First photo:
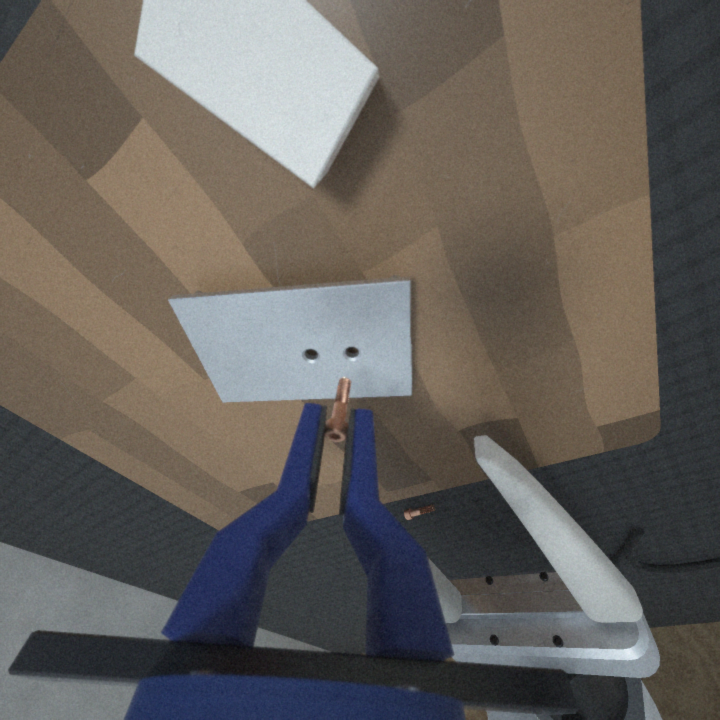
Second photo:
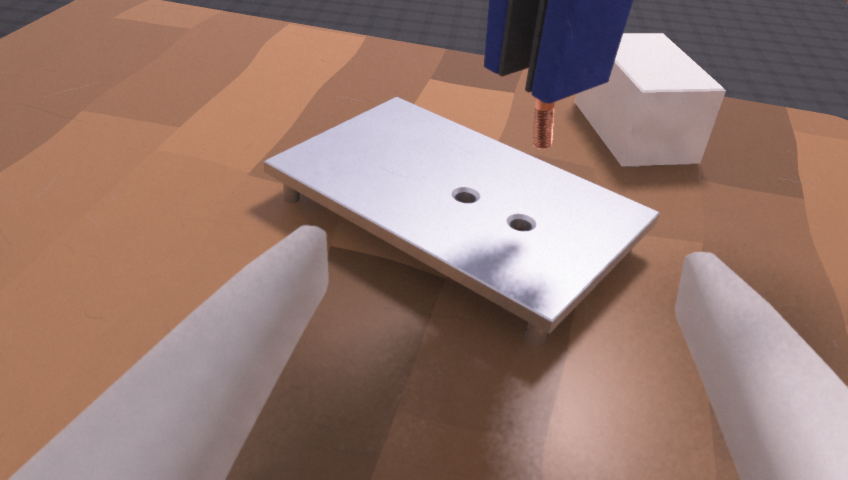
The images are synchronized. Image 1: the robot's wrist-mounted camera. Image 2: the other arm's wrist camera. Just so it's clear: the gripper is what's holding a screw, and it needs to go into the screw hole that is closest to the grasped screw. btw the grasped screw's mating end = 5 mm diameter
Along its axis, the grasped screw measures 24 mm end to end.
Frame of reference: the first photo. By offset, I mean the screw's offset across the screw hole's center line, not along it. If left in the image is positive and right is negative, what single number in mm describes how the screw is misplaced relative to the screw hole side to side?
+1.2 mm
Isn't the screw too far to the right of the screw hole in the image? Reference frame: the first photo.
No
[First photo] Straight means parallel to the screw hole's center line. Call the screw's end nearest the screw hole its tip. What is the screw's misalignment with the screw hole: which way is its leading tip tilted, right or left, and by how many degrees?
Right, 2 degrees
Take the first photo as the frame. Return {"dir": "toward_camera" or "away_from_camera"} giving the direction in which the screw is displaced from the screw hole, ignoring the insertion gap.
{"dir": "toward_camera"}
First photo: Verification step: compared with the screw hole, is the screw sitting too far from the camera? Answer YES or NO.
NO
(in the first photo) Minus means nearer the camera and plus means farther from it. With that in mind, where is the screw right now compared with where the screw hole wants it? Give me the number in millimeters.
-3.8 mm
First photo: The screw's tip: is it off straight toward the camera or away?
Toward, by 8°.
